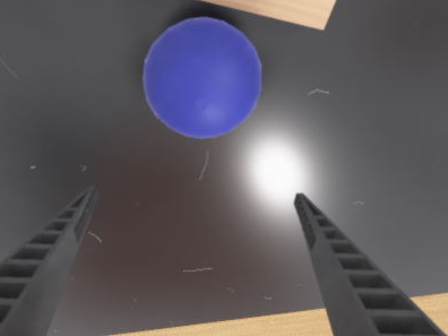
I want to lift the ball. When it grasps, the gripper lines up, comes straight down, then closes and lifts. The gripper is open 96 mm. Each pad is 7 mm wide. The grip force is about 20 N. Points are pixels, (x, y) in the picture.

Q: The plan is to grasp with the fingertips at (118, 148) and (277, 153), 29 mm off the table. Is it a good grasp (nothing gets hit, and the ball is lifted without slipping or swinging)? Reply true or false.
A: false
